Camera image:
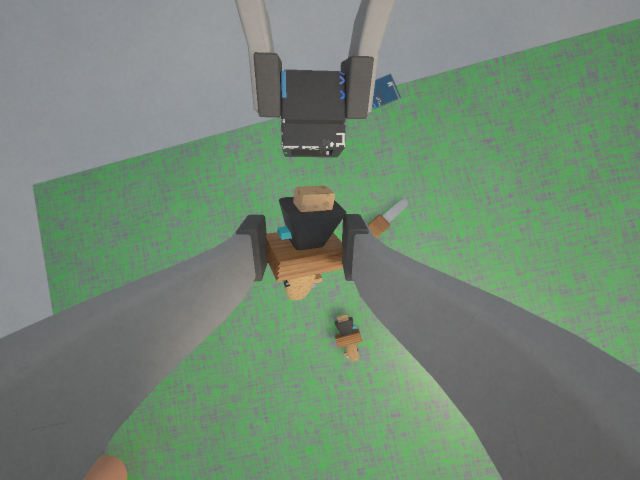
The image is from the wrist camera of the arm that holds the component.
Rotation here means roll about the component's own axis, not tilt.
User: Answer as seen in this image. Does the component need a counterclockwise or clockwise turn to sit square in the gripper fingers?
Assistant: clockwise
